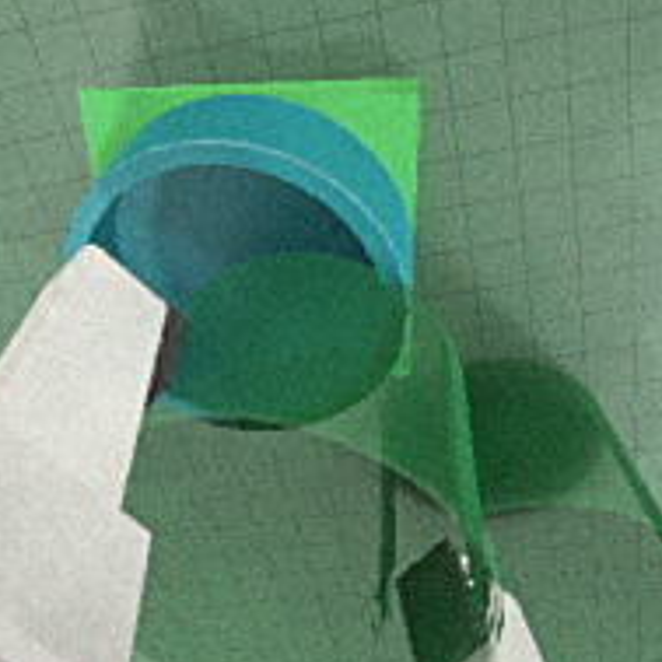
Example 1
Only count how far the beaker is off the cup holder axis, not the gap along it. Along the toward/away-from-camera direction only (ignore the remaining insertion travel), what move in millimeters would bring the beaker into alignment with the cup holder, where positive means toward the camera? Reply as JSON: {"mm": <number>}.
{"mm": 8.2}
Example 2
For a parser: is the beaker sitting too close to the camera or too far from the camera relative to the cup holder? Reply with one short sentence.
It is too far from the camera.
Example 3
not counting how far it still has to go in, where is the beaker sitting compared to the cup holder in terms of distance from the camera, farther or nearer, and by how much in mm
farther, 8.2 mm
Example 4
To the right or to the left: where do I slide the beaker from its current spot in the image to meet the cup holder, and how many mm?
To the left, 15.8 mm
